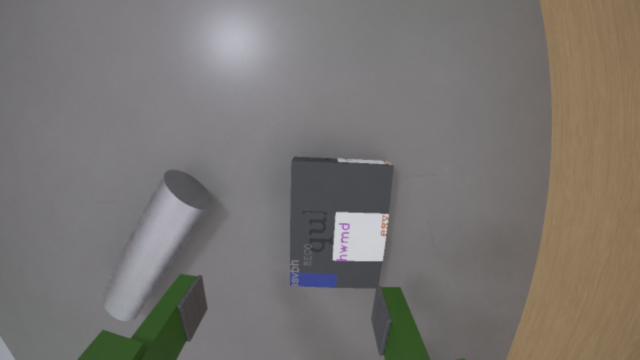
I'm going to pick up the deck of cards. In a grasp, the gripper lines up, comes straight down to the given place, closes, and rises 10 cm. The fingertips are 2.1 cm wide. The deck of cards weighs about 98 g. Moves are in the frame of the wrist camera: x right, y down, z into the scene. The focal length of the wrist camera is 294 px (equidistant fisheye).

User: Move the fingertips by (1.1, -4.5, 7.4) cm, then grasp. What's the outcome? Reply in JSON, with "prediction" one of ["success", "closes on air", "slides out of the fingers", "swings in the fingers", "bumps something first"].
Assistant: {"prediction": "bumps something first"}

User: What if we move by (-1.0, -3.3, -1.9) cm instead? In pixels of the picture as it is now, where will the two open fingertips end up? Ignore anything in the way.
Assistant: (164, 233) and (360, 246)

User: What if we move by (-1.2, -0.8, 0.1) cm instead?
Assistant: (182, 275) and (348, 289)

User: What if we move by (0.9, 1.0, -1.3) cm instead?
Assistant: (215, 324) and (396, 332)

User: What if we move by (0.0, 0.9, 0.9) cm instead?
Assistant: (212, 301) and (369, 311)

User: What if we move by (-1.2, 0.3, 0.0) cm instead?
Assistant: (184, 296) and (348, 310)

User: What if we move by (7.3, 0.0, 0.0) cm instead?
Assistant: (353, 297) and (500, 288)

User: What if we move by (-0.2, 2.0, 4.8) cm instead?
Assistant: (231, 294) and (356, 301)

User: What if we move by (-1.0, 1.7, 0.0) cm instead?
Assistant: (191, 319) and (352, 332)
